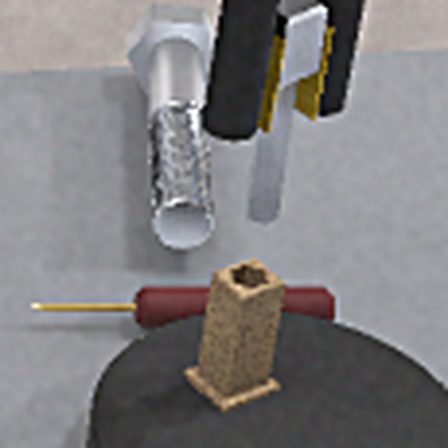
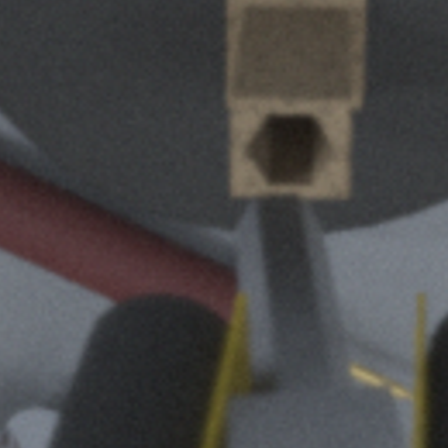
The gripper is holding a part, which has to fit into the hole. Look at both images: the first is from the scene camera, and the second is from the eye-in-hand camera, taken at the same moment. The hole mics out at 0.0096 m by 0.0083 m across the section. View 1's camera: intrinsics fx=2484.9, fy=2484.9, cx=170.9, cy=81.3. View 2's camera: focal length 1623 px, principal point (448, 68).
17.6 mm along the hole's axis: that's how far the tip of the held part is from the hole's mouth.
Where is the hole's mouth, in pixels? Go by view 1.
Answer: (249, 276)

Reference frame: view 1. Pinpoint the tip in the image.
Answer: (261, 212)

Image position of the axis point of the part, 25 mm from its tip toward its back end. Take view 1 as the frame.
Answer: (273, 126)

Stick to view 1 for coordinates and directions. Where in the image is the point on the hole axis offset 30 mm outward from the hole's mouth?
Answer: (267, 169)

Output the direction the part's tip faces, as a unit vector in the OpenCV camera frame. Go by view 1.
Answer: [-0.08, 0.80, 0.60]

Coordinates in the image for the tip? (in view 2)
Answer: (278, 227)

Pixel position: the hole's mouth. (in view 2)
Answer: (290, 150)

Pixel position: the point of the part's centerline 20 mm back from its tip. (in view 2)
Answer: (292, 323)

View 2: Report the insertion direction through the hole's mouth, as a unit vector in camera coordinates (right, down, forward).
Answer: [-0.07, -0.36, 0.93]

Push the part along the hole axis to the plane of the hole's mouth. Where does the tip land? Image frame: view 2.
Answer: (283, 152)

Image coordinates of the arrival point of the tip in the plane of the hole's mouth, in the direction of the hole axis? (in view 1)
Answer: (251, 275)

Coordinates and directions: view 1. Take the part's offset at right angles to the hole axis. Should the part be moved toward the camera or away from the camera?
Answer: toward the camera

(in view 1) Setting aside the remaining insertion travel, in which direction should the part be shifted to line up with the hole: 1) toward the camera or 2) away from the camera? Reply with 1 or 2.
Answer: 1

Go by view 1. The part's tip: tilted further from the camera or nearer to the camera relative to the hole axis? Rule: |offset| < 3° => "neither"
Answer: Further

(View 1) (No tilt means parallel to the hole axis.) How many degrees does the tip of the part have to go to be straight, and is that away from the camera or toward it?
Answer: 6°, toward the camera
